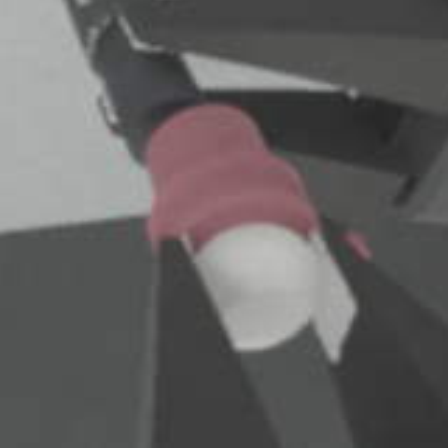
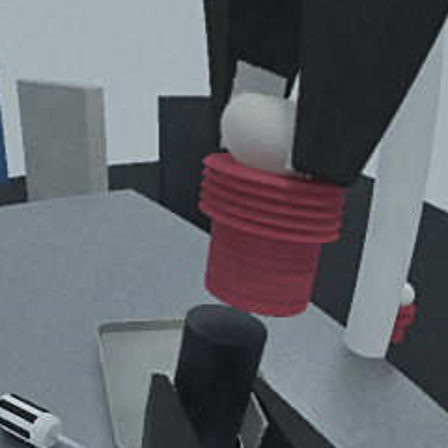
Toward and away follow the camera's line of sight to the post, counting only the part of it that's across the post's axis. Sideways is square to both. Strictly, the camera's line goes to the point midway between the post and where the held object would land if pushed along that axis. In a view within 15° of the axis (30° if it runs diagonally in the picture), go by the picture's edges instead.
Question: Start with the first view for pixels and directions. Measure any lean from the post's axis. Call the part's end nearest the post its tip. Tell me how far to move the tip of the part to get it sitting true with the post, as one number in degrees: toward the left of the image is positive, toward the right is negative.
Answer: 2°
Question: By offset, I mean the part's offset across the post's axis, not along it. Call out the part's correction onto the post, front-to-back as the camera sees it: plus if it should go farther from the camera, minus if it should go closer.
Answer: +2.3 mm
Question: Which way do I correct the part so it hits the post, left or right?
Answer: left
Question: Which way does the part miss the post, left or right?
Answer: right
